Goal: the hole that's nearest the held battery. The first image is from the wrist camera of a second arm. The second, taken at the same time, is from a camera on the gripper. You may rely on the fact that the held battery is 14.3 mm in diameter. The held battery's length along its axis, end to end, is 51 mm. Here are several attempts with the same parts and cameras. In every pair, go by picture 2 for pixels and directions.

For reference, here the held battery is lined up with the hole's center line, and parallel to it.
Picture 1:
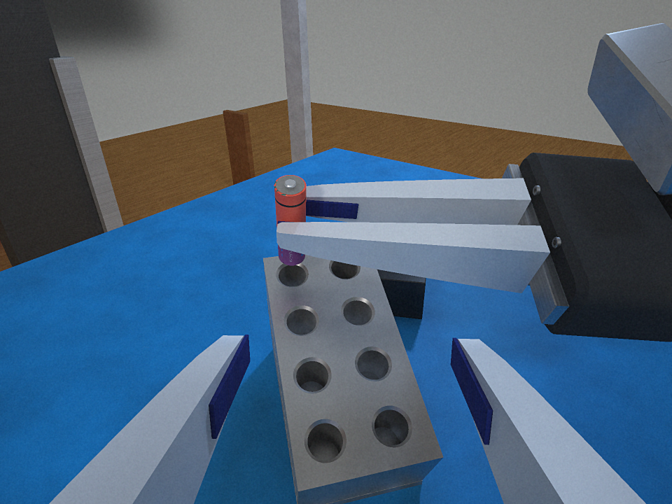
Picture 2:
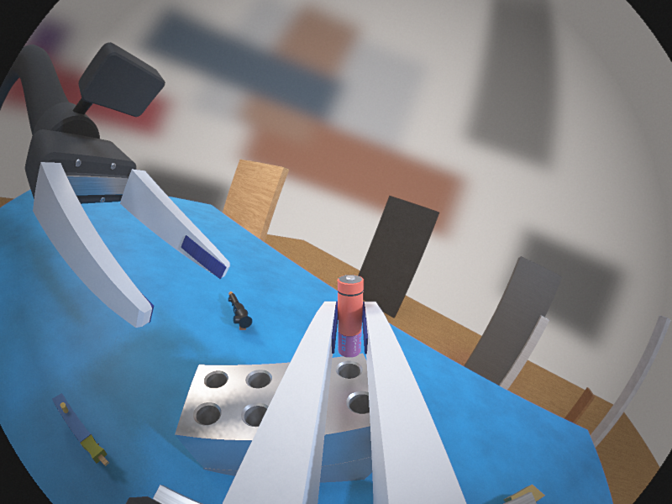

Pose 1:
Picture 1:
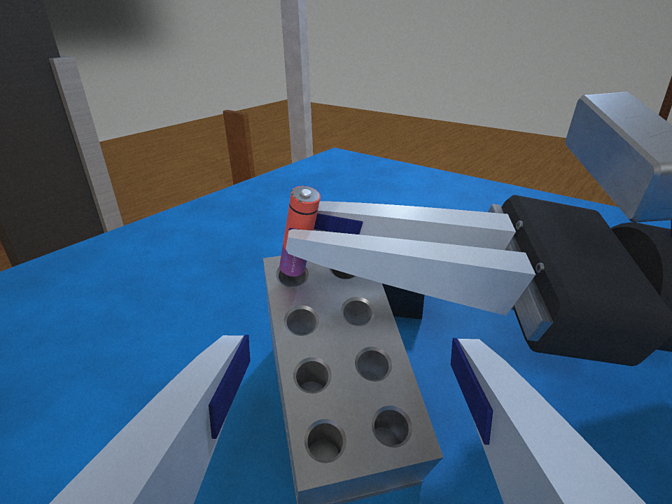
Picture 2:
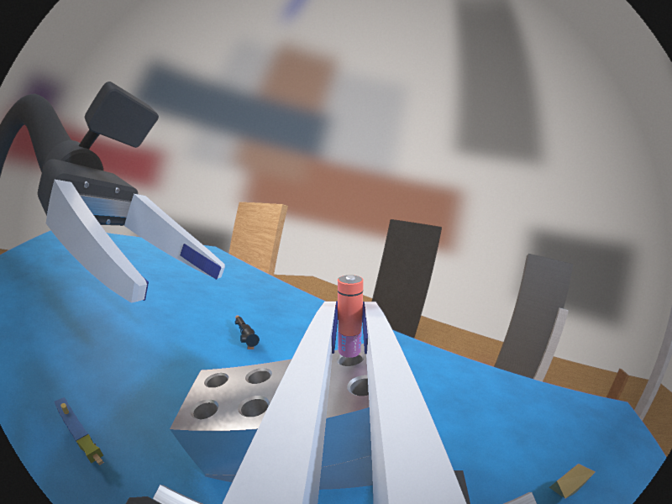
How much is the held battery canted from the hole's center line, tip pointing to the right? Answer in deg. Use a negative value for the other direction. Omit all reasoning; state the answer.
-8

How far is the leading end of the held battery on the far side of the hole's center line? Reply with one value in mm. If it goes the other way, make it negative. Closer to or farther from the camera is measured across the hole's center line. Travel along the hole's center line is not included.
0.0

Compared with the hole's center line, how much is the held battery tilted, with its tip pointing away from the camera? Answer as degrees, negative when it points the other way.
8

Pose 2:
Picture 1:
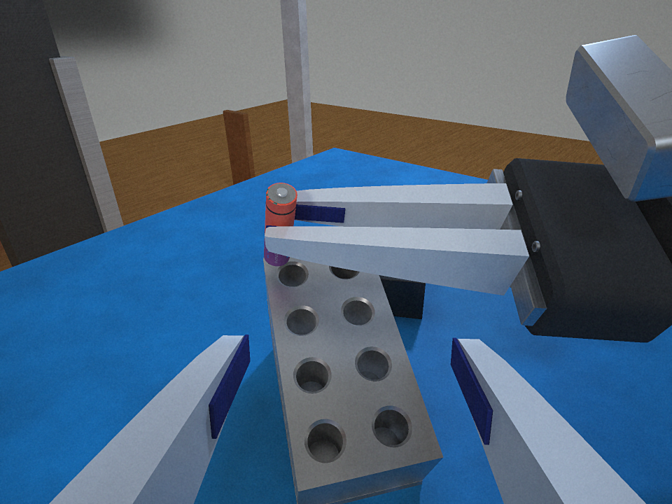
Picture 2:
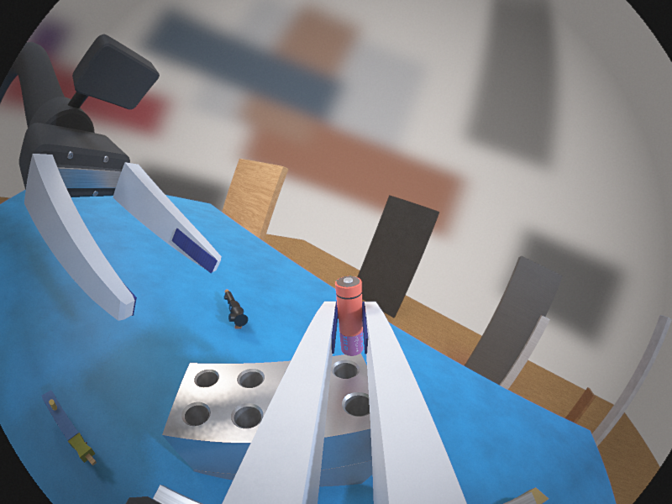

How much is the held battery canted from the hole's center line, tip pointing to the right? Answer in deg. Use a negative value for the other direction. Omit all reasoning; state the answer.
3

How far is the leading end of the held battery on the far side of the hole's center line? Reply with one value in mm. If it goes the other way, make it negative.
8.8

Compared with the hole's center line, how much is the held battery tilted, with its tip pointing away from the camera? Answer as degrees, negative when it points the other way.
5

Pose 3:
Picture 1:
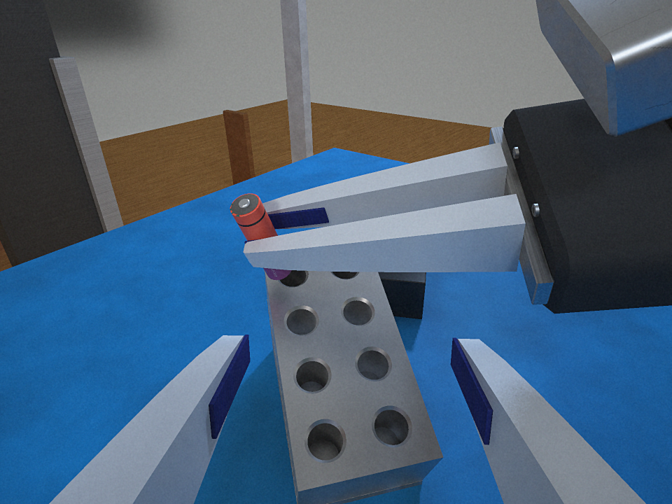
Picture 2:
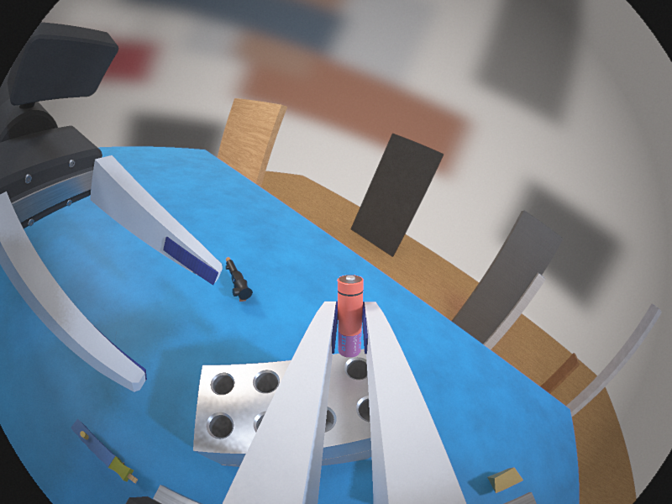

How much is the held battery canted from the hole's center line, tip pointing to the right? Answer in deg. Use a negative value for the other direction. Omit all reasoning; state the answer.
3

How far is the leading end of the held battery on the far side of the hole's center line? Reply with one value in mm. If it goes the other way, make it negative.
5.5

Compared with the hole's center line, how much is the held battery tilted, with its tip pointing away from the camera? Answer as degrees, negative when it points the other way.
-16

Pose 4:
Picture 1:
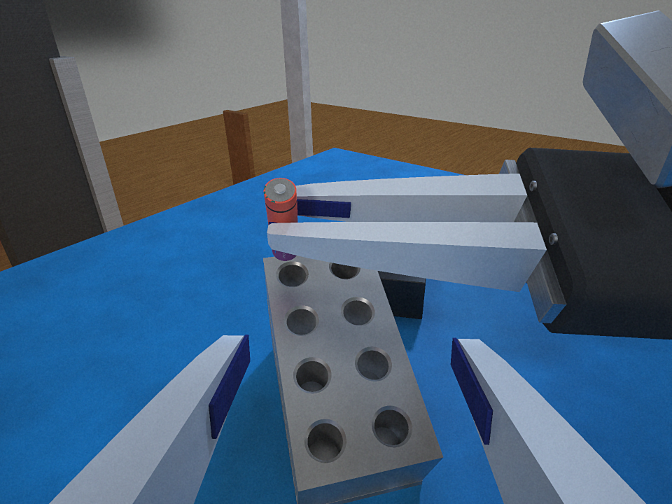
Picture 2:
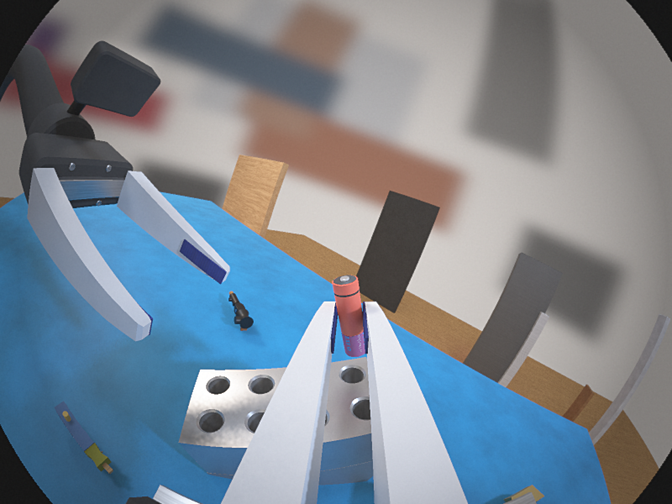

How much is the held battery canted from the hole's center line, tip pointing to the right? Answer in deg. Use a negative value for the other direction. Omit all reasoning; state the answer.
8

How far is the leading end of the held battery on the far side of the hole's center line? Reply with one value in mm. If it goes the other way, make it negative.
3.6

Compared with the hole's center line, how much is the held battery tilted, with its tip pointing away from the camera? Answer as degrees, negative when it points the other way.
0
